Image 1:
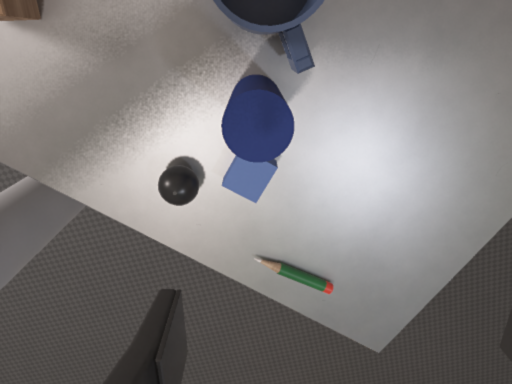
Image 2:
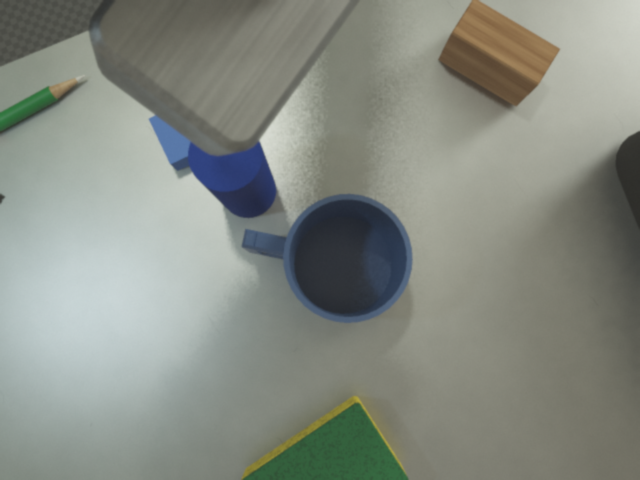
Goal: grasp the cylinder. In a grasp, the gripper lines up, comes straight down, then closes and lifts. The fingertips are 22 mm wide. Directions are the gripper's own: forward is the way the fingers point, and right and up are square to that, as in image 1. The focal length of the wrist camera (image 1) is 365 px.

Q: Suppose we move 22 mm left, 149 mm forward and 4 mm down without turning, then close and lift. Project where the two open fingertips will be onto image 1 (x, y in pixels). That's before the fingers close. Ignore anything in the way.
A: (189, 166) and (326, 164)

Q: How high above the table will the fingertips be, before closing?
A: 84 mm

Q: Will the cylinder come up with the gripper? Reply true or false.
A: false
